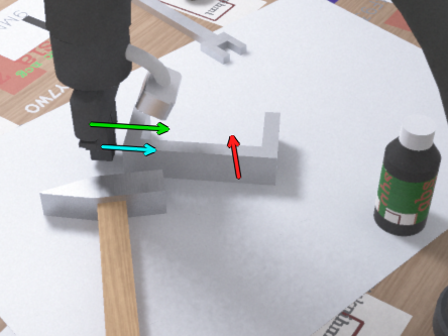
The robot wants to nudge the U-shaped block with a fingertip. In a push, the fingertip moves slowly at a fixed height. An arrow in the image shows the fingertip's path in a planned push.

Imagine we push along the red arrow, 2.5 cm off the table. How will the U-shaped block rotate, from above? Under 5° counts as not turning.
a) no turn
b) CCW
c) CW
b
